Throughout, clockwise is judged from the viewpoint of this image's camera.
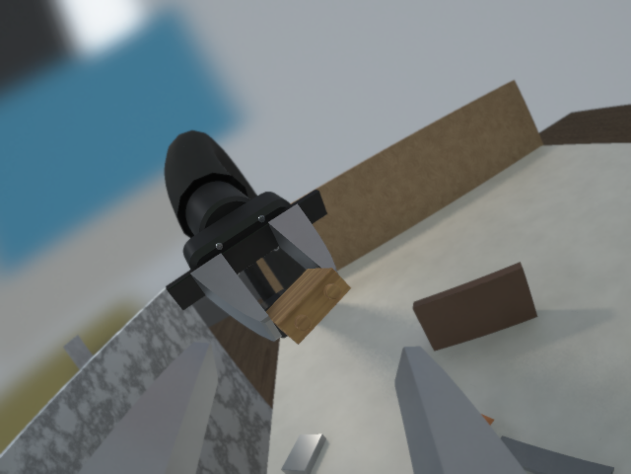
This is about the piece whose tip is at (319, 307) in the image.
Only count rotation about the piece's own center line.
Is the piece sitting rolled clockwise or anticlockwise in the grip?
anticlockwise

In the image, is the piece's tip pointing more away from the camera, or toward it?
toward
